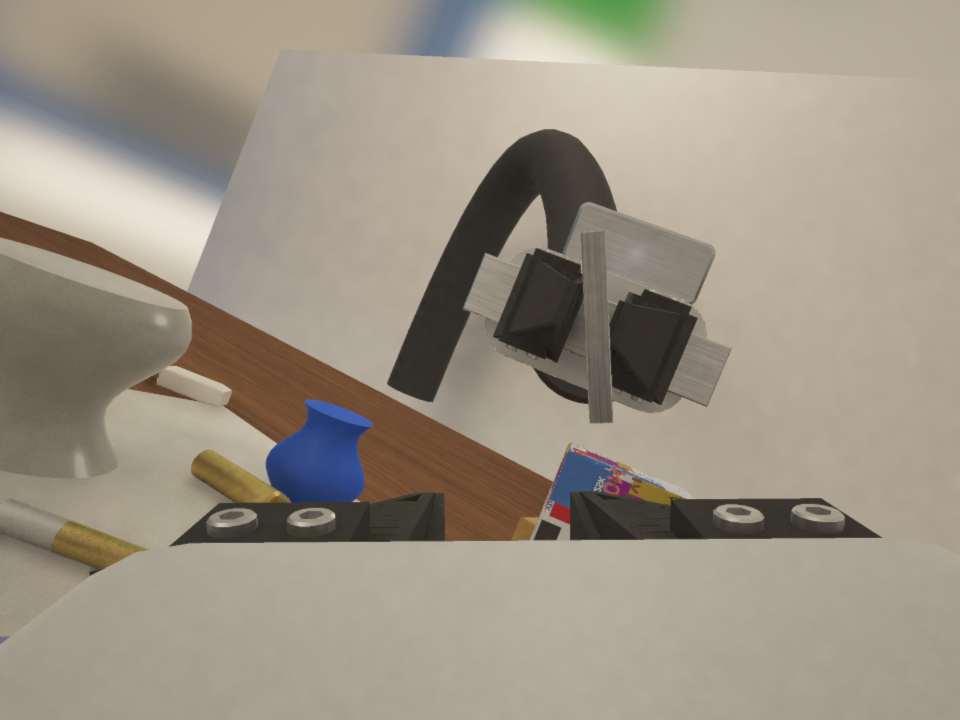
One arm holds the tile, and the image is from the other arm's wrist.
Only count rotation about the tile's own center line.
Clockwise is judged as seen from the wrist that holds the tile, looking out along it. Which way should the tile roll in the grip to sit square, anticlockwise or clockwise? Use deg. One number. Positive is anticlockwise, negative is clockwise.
24.5
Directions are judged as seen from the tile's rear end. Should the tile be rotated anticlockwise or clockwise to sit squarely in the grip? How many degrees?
Anticlockwise, 24.5°
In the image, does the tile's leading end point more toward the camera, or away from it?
Toward
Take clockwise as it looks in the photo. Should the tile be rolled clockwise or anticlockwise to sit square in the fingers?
Clockwise
